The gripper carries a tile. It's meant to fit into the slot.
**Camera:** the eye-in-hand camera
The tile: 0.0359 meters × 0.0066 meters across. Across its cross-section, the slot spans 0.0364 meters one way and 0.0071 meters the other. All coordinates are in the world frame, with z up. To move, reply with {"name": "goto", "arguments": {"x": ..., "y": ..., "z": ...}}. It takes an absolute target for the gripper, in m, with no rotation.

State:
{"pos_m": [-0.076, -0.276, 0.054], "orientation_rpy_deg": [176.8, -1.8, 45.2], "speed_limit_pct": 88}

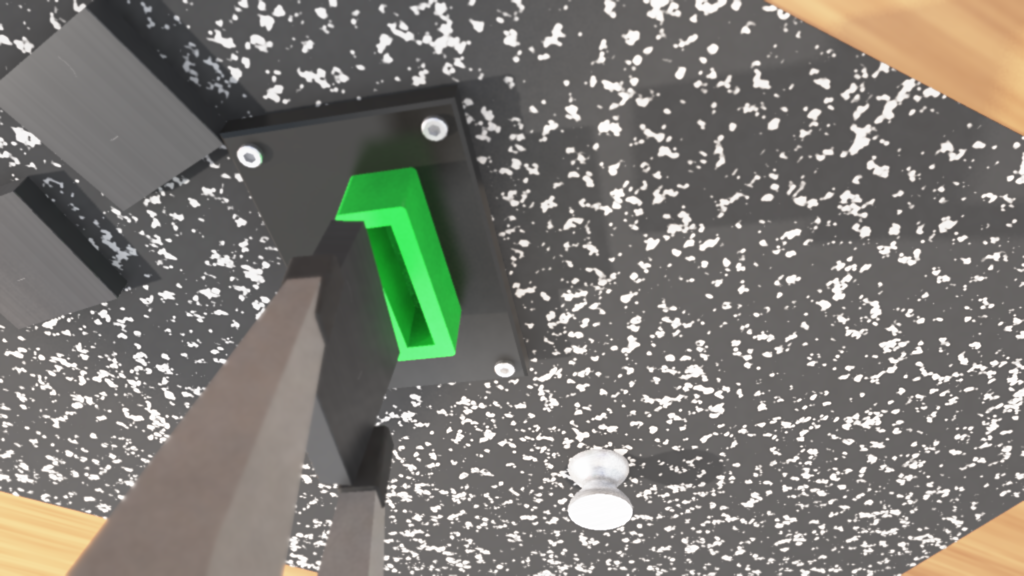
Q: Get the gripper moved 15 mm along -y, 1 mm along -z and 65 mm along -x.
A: {"name": "goto", "arguments": {"x": -0.141, "y": -0.291, "z": 0.053}}
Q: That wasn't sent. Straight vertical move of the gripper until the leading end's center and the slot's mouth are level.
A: {"name": "goto", "arguments": {"x": -0.076, "y": -0.276, "z": 0.042}}
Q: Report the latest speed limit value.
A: 88%
